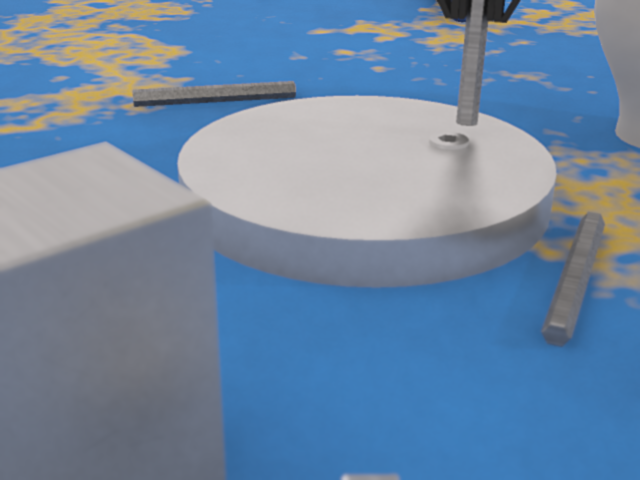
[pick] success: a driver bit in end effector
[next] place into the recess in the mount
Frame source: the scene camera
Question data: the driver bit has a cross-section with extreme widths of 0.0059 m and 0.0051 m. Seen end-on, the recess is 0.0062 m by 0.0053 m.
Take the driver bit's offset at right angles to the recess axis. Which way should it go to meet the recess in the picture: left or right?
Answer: Left
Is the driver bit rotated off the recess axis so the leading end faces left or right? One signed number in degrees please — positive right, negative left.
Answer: -1
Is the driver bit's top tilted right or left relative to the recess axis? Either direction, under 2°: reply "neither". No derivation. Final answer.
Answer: neither
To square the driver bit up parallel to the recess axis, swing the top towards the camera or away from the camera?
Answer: towards
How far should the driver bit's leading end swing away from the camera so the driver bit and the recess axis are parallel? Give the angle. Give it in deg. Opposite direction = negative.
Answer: 11
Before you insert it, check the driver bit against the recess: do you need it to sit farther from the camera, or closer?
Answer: Closer
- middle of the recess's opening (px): [449, 138]
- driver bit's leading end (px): [466, 124]
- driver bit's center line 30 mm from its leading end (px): [478, 11]
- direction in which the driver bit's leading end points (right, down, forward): [-0.06, 0.96, 0.28]
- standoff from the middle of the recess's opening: 1.8 mm
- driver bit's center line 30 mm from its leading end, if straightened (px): [476, 14]
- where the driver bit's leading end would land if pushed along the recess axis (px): [466, 130]
